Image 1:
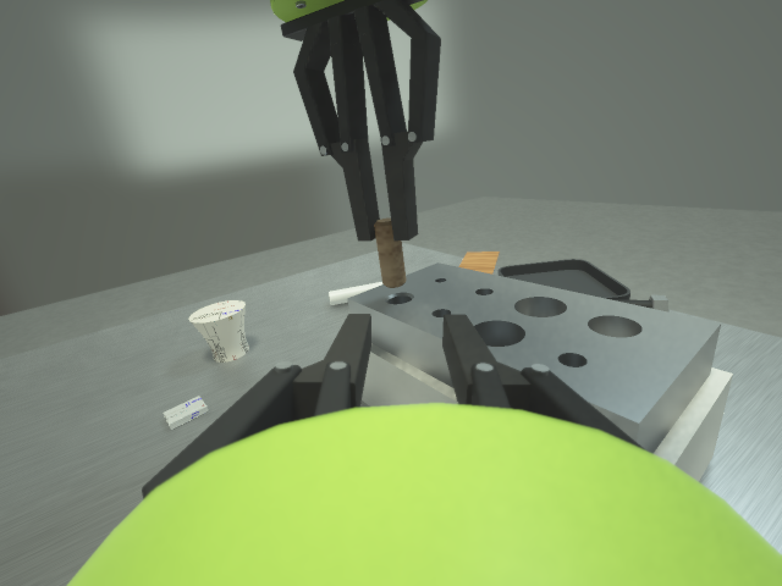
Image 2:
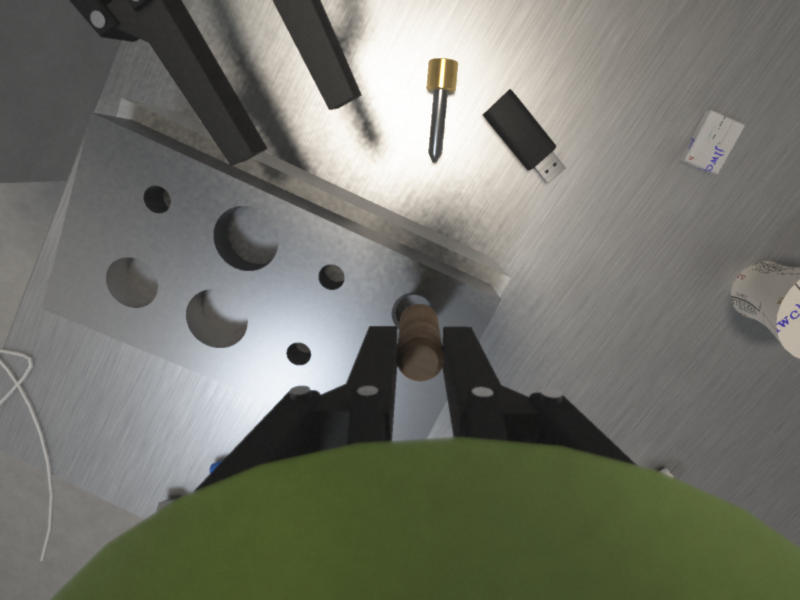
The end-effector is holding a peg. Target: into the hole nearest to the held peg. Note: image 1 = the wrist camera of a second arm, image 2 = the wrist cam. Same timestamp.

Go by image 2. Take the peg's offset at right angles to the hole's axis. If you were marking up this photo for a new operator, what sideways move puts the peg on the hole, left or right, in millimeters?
Left, 1.9 mm
